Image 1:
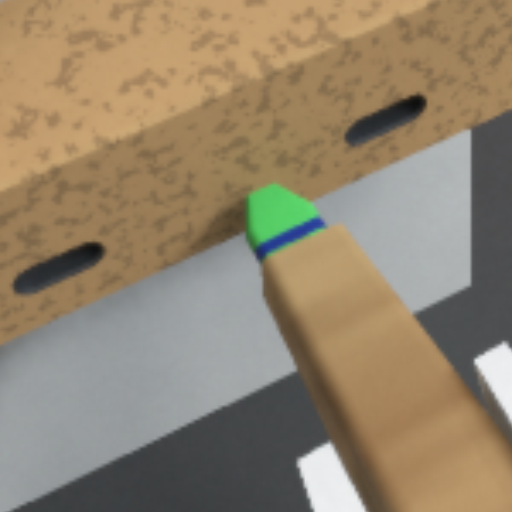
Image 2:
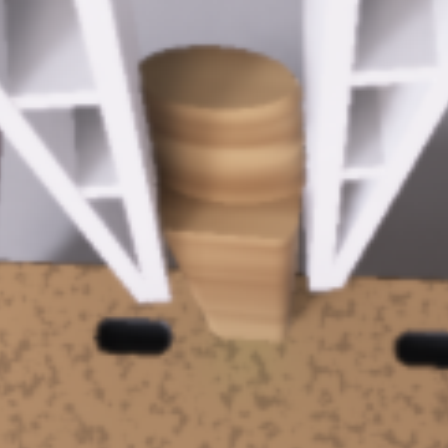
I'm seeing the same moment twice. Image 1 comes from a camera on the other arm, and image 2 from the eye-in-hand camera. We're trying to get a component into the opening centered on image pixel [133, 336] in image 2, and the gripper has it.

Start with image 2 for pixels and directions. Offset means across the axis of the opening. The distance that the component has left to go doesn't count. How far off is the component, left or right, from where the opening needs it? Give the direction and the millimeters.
11 mm right
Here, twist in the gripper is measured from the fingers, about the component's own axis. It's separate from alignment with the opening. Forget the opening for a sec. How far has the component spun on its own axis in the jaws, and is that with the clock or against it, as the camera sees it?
10 degrees with the clock
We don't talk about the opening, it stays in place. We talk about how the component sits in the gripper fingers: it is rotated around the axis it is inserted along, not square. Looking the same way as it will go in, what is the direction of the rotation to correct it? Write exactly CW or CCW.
CCW
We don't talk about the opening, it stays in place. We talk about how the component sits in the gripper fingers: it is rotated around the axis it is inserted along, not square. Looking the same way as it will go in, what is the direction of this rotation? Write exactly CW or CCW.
CW
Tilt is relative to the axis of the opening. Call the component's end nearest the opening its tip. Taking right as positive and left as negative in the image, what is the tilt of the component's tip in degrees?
2°
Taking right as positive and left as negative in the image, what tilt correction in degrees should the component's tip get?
-2°
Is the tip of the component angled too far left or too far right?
Too far right
